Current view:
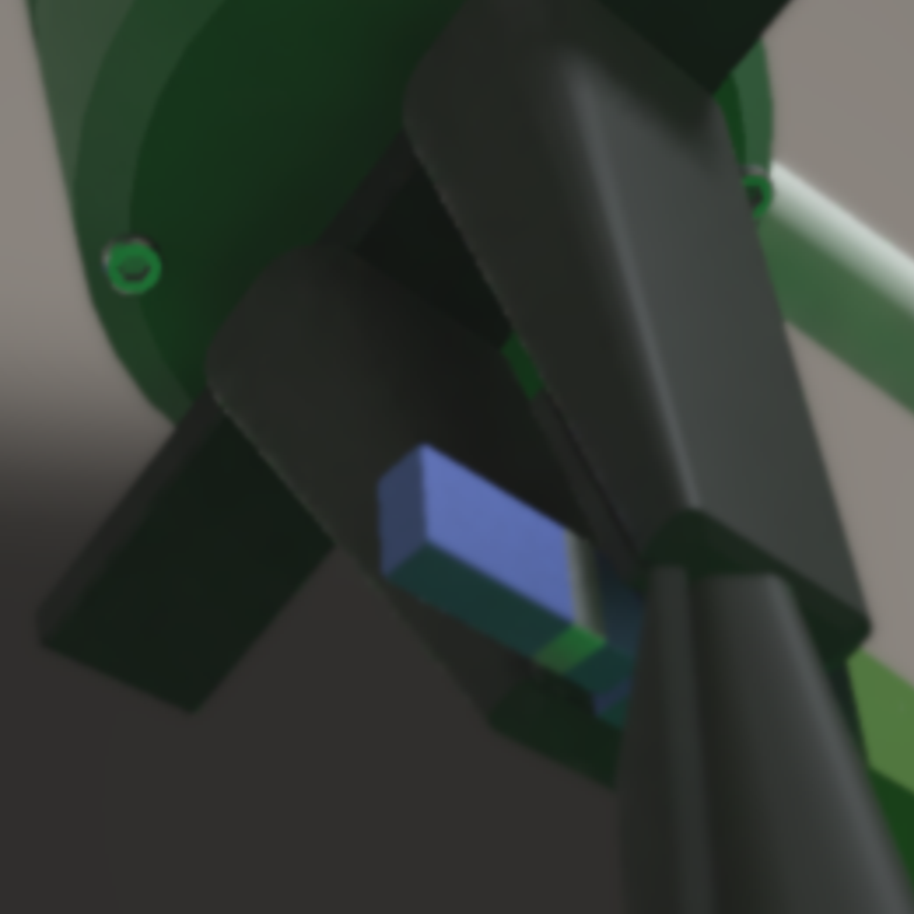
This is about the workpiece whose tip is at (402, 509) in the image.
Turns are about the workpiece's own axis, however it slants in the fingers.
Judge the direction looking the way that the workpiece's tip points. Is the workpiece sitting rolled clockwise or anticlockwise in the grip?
anticlockwise
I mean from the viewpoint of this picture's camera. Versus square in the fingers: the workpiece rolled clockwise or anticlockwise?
clockwise
